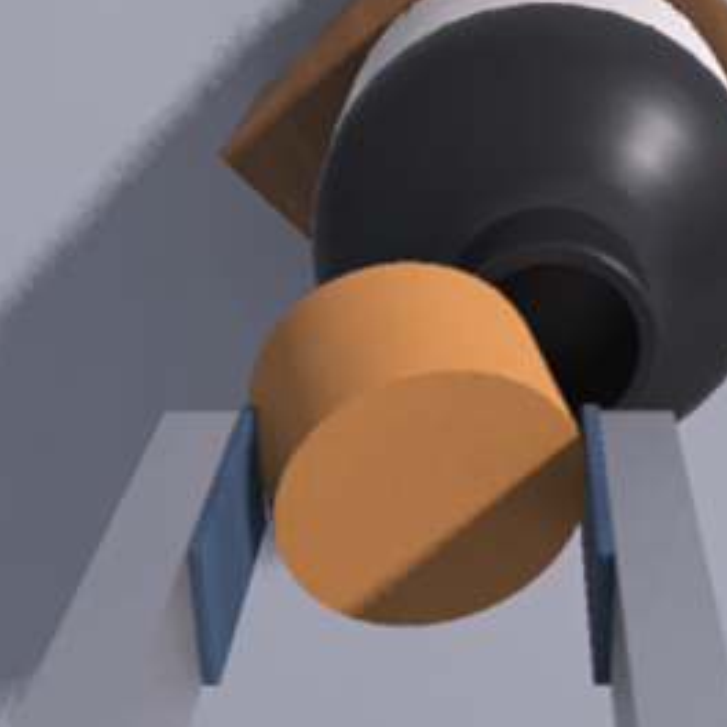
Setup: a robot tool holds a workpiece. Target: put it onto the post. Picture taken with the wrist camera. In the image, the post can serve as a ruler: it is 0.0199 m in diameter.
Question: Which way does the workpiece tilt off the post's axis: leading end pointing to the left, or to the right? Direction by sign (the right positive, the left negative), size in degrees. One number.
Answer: -15

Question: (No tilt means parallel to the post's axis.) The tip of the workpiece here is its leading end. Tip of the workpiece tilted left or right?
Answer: Left
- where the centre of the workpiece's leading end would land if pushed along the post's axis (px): [400, 354]
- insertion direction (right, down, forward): [0.00, -0.47, 0.88]
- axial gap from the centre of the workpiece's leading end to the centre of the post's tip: 8 mm
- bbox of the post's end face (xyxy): [441, 244, 660, 448]
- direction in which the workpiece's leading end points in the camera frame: [-0.25, -0.62, 0.75]
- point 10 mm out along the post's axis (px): [553, 393]
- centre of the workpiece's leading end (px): [394, 391]
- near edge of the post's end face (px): [559, 243]
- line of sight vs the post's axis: 22°
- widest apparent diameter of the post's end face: 220 px
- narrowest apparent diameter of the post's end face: 204 px
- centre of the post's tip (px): [550, 349]
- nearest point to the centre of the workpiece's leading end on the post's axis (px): [553, 385]

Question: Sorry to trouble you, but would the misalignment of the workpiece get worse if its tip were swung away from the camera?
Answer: No

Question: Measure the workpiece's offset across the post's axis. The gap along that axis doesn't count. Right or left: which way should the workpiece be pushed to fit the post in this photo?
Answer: It should be pushed to the right.

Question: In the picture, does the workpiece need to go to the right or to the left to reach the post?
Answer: It needs to go to the right.

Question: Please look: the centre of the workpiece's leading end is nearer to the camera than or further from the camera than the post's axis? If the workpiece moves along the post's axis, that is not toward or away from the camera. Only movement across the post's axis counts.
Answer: further

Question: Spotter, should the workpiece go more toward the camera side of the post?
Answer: Yes
